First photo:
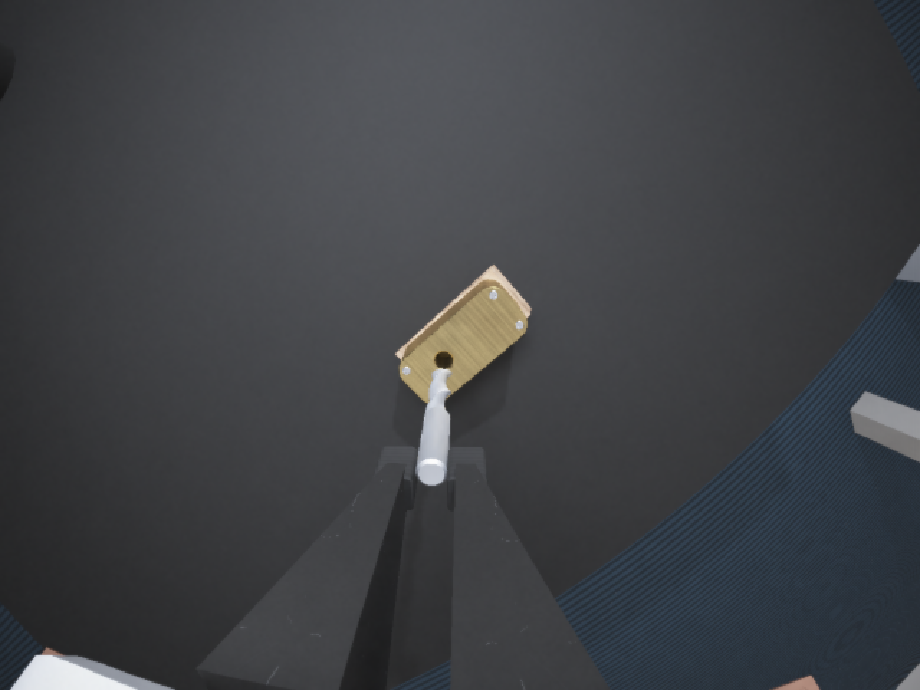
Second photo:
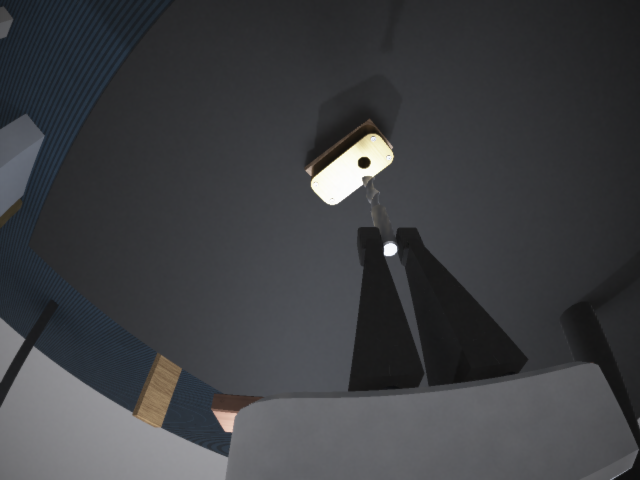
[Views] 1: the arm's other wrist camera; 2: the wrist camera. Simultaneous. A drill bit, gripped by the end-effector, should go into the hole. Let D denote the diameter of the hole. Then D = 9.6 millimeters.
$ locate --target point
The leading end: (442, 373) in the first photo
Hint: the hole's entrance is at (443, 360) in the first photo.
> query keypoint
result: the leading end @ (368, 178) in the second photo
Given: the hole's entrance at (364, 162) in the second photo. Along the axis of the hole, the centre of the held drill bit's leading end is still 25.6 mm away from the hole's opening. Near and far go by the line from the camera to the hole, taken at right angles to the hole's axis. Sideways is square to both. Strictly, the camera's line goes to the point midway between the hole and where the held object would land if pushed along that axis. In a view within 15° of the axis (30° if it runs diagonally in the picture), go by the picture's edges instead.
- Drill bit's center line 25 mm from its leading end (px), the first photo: (439, 394)
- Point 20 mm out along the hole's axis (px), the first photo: (442, 373)
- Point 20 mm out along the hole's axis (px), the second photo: (367, 172)
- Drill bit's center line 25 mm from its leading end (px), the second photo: (372, 193)
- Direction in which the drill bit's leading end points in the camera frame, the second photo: [0.00, -0.57, 0.82]
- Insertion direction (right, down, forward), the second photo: [0.00, -0.57, 0.82]
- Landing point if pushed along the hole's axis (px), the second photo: (363, 165)
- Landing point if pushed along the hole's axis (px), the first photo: (443, 356)

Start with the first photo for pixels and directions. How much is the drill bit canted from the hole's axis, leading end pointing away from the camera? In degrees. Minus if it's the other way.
0

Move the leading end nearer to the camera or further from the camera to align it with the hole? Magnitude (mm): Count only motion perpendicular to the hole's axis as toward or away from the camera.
2 mm further

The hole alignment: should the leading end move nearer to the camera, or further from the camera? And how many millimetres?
2 mm further
